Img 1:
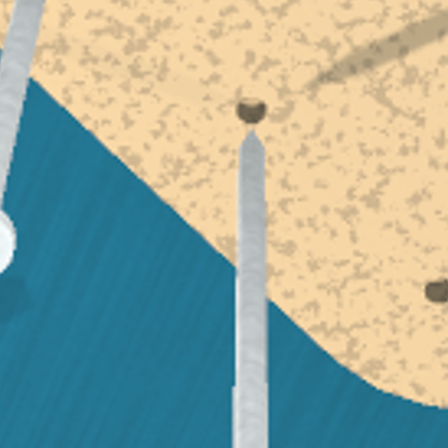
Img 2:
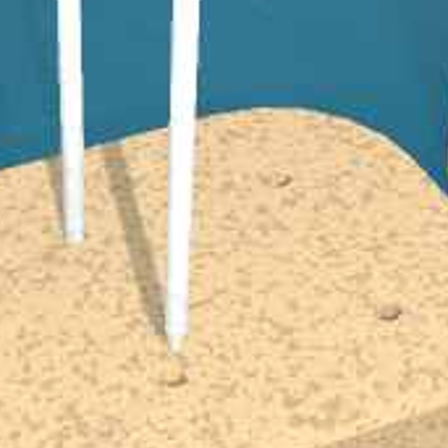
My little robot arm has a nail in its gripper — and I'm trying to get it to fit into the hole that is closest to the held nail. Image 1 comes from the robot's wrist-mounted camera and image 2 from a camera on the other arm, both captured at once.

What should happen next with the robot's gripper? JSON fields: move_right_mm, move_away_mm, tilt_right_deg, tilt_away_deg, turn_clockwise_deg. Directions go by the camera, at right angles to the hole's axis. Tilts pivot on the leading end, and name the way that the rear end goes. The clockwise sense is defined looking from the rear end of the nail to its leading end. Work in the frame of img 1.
{"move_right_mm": 0.0, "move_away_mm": -0.1, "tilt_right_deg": 0, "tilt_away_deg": 0, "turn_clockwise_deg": 0}
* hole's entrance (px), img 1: (251, 110)
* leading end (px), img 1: (251, 131)
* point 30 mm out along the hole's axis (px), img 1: (251, 317)
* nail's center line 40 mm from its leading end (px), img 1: (250, 443)
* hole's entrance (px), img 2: (172, 377)
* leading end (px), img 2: (174, 351)
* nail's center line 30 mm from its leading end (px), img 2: (183, 77)
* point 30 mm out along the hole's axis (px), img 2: (179, 111)
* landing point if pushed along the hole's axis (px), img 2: (174, 377)
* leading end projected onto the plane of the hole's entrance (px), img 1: (251, 111)
